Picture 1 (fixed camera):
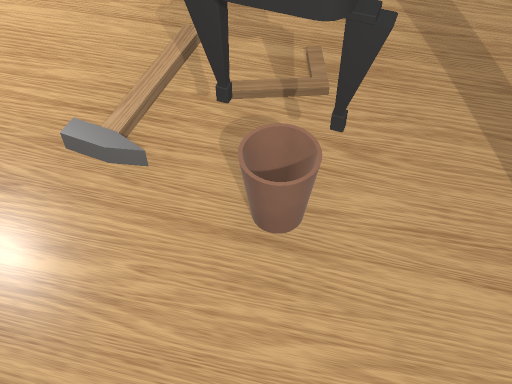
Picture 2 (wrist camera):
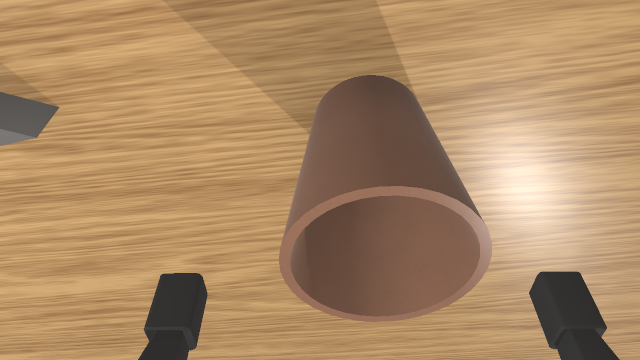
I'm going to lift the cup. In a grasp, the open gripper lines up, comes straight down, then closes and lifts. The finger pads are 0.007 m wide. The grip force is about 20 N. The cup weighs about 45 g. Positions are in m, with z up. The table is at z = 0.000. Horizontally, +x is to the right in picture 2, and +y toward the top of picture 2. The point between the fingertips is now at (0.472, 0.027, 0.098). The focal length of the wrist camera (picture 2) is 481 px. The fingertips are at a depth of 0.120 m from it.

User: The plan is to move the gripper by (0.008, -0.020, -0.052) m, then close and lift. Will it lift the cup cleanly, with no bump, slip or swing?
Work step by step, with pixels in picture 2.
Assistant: Open fingertips: (263, 197) and (490, 195)
Their height above the table: 0.046 m
Way in: clear.
The fingers overlap it by 0.030 m from their tips.
Width at the pads: 0.061 m
Once gripped, the pads press on it head-on.
Weight: about 45 g
Center of mass: (374, 178), 0.001 m horizontally from the middle of where it's gripped
The pads can hold that.
Answer: Yes

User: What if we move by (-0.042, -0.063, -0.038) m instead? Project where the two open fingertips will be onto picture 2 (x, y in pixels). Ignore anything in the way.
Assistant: (142, 299) and (347, 298)

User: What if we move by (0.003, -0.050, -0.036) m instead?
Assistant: (251, 284) and (469, 284)

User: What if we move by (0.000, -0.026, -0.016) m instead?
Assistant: (228, 292) and (491, 291)

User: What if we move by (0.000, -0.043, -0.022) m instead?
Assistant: (236, 307) and (474, 306)

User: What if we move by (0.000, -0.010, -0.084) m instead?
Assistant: (248, 123) and (455, 121)

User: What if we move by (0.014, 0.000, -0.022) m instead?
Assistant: (268, 220) and (556, 218)

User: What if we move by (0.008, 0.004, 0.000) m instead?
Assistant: (234, 275) and (567, 273)
